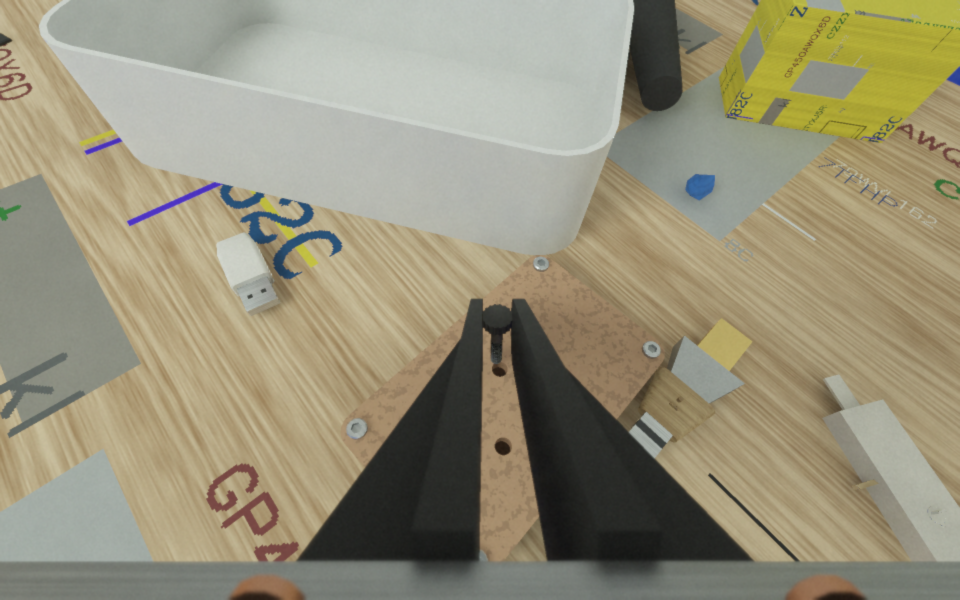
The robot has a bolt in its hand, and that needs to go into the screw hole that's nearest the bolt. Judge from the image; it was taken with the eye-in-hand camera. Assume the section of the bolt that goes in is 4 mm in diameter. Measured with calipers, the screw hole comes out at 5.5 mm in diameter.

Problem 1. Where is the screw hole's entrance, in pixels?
(499, 369)
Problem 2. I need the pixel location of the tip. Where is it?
(496, 359)
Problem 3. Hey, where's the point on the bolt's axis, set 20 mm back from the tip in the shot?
(497, 322)
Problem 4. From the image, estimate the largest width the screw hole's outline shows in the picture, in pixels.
16 px
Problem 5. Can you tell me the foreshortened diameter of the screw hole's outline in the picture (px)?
15 px
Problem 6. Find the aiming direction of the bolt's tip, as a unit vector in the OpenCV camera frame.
[0.00, 0.67, 0.74]
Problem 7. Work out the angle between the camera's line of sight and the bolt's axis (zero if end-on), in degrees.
34.6°
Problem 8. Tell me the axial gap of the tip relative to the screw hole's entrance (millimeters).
3.0 mm
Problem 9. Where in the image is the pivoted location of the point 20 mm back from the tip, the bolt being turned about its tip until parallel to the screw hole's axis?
(501, 333)
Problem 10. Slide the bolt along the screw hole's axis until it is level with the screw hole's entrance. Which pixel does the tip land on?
(495, 362)
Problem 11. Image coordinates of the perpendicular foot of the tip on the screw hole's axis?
(500, 365)
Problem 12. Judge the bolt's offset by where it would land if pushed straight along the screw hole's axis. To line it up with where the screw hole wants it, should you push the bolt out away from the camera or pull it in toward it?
Pull in
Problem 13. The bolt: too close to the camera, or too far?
Too far
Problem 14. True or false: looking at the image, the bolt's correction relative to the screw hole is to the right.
True
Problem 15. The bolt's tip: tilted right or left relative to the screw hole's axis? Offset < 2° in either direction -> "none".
Right
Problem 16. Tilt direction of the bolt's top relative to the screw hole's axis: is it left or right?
Left
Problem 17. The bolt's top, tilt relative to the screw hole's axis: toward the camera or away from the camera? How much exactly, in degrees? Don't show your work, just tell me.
Away, 10.6°
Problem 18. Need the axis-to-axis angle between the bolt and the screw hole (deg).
12.2°
